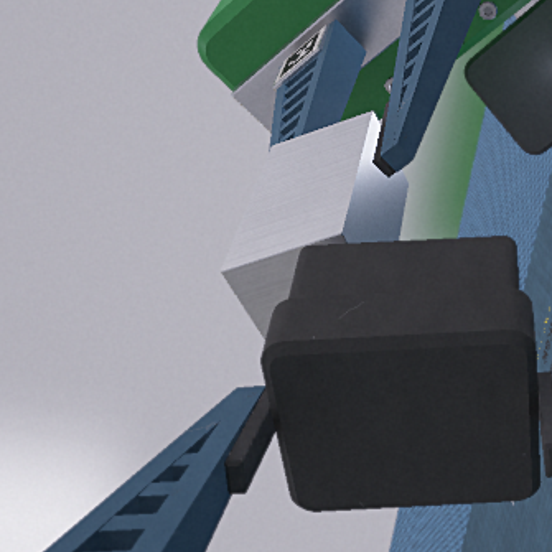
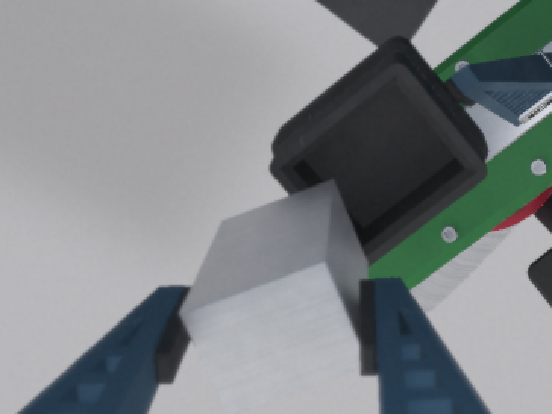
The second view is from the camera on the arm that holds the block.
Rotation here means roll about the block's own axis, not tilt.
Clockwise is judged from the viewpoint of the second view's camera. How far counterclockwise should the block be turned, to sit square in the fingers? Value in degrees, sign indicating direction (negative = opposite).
-19
